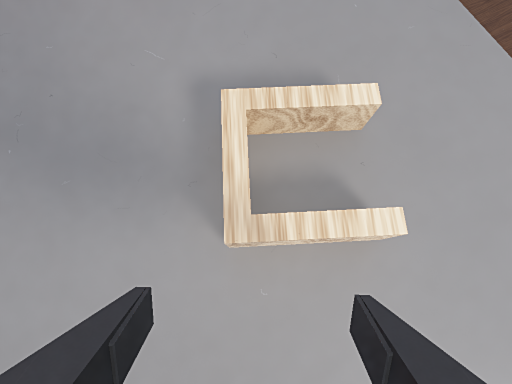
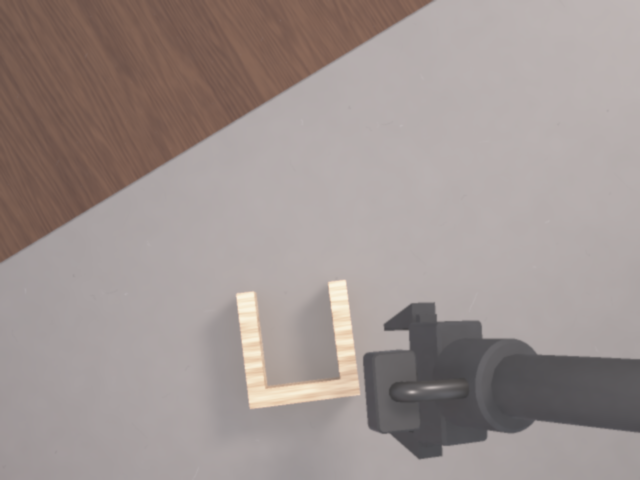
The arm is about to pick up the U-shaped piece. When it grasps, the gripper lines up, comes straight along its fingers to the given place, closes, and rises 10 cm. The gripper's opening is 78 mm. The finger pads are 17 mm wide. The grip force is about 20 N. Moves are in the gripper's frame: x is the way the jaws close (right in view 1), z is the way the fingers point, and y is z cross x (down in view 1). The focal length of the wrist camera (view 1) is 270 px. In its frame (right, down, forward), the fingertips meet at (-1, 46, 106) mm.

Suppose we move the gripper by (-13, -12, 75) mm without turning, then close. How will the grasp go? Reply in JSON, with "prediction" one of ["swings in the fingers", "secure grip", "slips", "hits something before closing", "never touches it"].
{"prediction": "hits something before closing"}

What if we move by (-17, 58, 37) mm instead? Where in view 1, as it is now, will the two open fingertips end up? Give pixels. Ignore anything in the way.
(153, 348) and (287, 353)

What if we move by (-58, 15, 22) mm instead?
(51, 298) and (212, 304)

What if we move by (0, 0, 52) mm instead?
(187, 245) and (321, 250)

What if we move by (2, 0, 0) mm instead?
(158, 305) and (357, 312)

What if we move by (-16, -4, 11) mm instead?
(125, 279) and (307, 286)

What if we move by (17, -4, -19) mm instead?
(183, 337) and (427, 346)
